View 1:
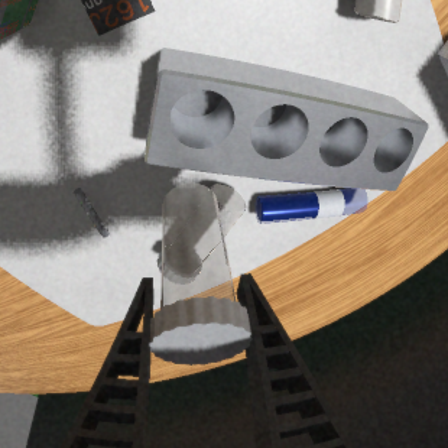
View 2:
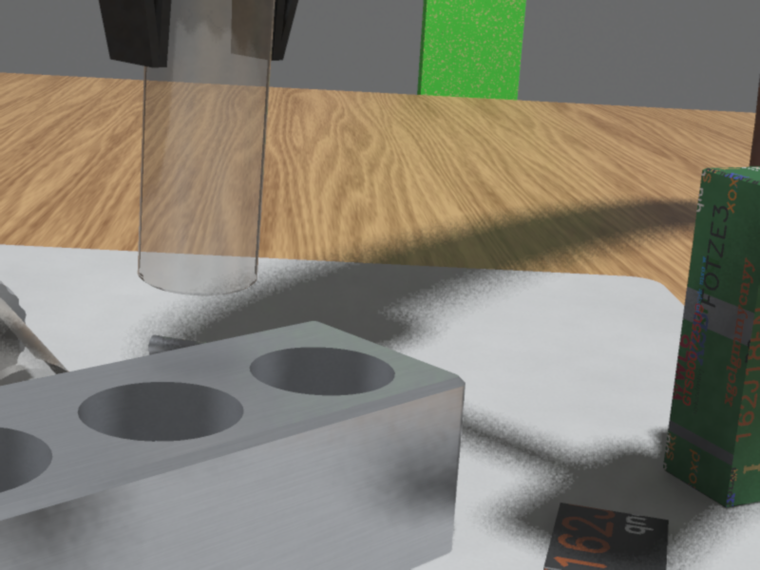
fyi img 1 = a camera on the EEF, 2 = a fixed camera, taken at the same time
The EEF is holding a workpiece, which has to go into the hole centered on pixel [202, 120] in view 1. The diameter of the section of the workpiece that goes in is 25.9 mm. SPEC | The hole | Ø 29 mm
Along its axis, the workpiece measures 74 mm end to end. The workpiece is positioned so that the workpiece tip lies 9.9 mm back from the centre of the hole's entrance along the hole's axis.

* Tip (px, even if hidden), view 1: (189, 203)
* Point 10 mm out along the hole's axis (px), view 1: (204, 131)
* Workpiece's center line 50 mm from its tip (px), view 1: (197, 288)
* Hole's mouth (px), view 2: (322, 369)
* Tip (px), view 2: (197, 279)
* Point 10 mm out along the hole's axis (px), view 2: (325, 321)
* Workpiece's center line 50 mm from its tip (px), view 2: (208, 47)
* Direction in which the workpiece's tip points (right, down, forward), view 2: [-0.09, 0.95, 0.29]
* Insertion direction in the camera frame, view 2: [-0.06, 0.96, 0.26]
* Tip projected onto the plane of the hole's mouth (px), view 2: (196, 322)
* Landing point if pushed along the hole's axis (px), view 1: (189, 190)
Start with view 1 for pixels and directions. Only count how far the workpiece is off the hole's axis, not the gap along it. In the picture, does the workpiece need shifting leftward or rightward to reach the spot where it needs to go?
It needs shifting rightward.
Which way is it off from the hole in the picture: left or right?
Left
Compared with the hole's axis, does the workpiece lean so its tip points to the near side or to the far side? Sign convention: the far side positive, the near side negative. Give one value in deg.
+2
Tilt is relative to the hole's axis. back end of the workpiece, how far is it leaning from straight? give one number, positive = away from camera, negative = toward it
-2°
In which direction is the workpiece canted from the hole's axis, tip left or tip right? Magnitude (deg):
Left, 1°
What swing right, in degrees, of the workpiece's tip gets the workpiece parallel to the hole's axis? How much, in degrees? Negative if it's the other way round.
+1
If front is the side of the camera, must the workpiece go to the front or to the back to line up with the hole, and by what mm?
To the front, 38.1 mm.
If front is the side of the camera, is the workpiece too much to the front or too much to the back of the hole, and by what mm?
Too much to the back, 38.1 mm.
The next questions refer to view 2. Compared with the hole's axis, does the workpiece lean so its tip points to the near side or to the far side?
Far side
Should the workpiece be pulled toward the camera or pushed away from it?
pulled
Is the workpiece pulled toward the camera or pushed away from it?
pushed
